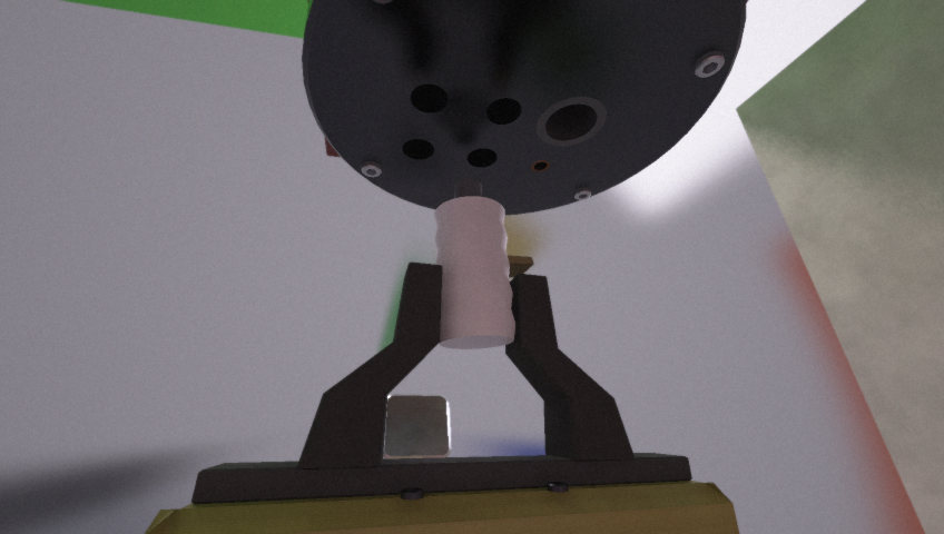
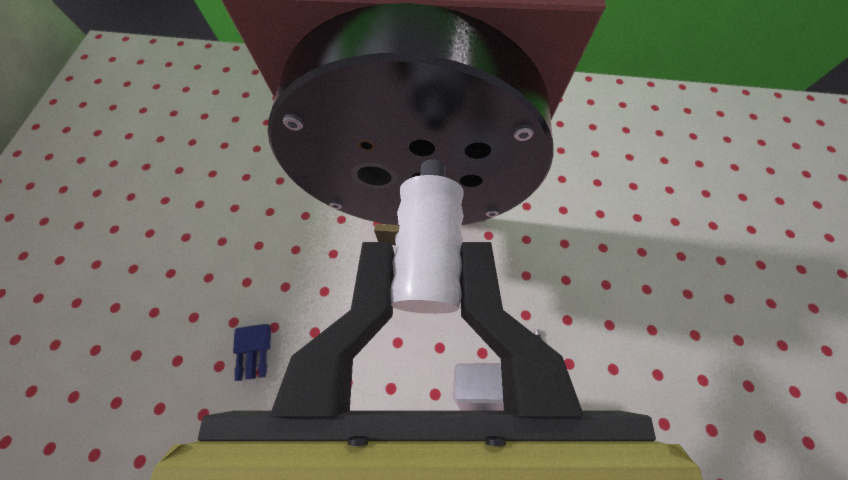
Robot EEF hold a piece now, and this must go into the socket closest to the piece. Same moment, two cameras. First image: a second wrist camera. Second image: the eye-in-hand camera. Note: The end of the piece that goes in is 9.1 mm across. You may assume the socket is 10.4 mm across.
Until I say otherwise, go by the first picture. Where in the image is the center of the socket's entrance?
[482, 158]
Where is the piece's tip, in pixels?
[467, 185]
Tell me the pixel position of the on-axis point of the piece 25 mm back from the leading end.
[471, 253]
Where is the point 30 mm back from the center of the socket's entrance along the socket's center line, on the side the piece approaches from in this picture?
[488, 236]
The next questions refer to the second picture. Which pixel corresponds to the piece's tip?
[433, 166]
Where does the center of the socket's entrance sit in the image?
[421, 148]
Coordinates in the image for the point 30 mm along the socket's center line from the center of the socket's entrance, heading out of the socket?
[416, 216]
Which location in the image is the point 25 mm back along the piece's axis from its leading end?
[429, 227]
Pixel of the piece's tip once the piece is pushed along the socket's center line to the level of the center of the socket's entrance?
[434, 144]
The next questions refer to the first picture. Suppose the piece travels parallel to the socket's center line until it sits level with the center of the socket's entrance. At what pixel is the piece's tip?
[466, 161]
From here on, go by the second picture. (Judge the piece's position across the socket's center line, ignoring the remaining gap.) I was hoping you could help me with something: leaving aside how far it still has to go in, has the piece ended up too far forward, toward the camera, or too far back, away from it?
forward
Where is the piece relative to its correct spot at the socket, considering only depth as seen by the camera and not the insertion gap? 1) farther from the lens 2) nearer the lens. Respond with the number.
2
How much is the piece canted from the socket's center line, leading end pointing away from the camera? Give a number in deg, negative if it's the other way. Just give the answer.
0
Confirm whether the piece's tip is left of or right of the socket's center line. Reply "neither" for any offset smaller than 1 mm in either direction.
Right
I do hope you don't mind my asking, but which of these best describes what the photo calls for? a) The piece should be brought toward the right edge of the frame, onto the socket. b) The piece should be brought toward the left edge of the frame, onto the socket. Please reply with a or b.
b
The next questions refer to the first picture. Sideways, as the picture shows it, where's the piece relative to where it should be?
Too far left
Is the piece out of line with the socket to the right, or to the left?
left
